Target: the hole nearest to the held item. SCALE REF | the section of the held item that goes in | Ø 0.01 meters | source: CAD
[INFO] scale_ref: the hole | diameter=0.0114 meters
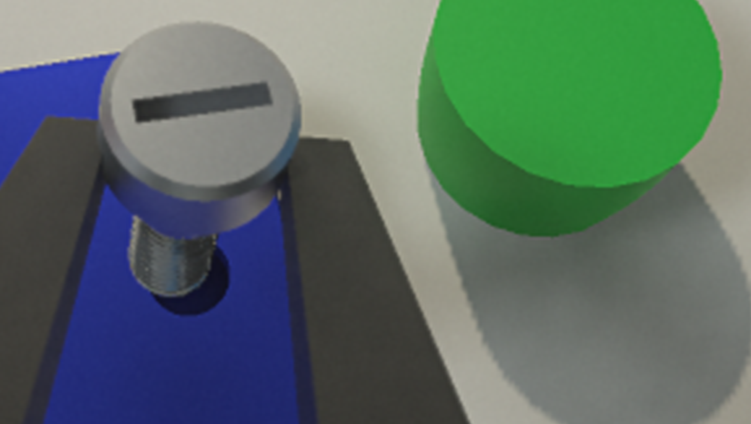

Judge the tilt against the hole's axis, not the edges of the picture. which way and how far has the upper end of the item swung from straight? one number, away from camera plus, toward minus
+5°
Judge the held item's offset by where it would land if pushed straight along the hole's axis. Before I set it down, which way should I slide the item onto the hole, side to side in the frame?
Right
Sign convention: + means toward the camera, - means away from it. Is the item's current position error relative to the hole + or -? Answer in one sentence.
The error is +.
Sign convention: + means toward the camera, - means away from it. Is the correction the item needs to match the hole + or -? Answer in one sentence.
The correction is -.
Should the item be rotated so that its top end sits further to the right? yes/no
no
